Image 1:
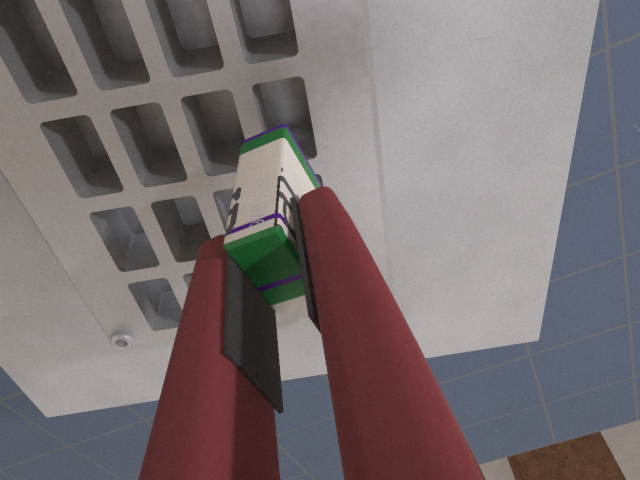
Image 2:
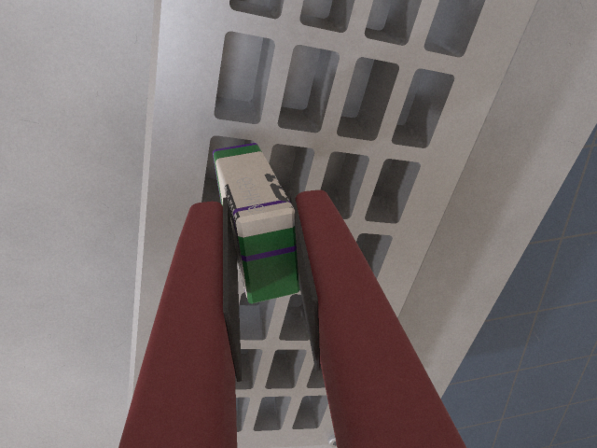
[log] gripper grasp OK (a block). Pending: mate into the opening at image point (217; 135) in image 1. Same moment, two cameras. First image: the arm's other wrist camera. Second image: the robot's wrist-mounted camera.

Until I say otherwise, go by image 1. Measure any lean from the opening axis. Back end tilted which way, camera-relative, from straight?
Away from the camera.

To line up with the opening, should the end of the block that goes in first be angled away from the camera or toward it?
away

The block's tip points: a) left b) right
b

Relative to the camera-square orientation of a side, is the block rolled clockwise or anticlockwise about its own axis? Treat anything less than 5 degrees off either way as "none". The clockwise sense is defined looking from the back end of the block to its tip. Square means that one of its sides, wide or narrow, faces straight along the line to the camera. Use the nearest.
Anticlockwise

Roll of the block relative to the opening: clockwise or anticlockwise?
Anticlockwise

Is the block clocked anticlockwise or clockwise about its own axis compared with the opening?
Anticlockwise
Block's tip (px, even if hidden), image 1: (285, 166)
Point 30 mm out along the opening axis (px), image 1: (204, 215)
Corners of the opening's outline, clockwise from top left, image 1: (178, 97), (230, 88), (253, 169), (206, 177)
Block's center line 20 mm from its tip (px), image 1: (280, 229)
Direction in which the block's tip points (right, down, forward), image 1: [-0.01, -0.68, 0.74]
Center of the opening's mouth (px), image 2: (286, 181)
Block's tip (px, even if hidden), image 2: (239, 182)
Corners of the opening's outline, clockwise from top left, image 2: (273, 143), (315, 148), (298, 215), (258, 211)
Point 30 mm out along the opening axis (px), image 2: (311, 247)
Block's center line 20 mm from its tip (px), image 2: (257, 226)
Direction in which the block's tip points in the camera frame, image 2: [-0.28, -0.50, 0.82]
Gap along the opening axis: 11 mm
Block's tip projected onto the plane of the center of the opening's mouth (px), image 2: (235, 161)
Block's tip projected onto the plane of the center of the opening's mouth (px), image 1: (284, 140)
